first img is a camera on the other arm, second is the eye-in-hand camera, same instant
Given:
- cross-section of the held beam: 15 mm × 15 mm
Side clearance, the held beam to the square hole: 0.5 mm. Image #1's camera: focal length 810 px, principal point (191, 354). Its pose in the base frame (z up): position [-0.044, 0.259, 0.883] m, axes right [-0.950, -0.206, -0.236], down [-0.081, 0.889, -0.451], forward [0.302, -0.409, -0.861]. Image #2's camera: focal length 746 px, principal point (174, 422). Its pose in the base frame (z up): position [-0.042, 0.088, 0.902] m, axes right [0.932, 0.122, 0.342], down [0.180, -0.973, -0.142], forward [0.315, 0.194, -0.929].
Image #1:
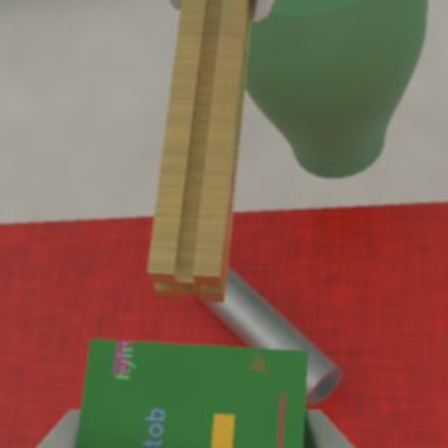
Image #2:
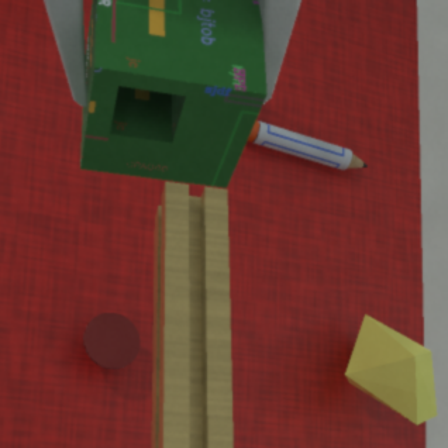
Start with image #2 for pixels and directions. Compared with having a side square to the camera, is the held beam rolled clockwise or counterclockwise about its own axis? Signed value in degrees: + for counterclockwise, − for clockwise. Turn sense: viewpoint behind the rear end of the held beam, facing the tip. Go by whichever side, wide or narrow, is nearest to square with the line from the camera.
-13
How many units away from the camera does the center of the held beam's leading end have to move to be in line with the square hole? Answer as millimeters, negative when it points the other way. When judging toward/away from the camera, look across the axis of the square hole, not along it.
-10.4
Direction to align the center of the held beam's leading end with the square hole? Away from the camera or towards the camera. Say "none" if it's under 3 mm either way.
Towards
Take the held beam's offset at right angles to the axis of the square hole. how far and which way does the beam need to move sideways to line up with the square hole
10.4 mm left
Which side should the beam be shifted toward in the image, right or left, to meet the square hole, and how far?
Left, 10.4 mm
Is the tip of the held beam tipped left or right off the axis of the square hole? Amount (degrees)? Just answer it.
Right, 1 deg
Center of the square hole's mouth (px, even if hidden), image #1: (235, 363)
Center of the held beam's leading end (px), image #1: (187, 288)
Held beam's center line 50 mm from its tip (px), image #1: (209, 85)
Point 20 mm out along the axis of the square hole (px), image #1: (243, 267)
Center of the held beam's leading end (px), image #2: (190, 204)
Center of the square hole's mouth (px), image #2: (146, 115)
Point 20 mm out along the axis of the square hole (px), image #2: (146, 184)
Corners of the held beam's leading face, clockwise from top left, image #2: (165, 181), (227, 189), (212, 225), (154, 218)
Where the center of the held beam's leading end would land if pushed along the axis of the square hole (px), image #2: (188, 145)
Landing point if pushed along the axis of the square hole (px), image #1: (179, 369)
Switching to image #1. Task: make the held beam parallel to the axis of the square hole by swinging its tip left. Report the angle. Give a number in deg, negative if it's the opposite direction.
-1
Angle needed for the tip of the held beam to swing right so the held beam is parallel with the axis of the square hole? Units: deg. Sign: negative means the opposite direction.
+1
